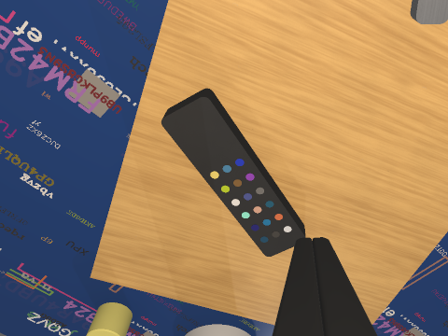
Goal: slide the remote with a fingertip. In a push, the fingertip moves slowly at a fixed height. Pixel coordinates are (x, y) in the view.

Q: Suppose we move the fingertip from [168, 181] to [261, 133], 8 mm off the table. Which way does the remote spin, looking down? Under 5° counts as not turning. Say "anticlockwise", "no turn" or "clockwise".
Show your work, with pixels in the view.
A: In the view, it goes mostly right.
The center of mass is at [240, 180].
The push's line passes above the center of mass.
Pushing right, above the center of mass, turns it clockwise.
Answer: clockwise
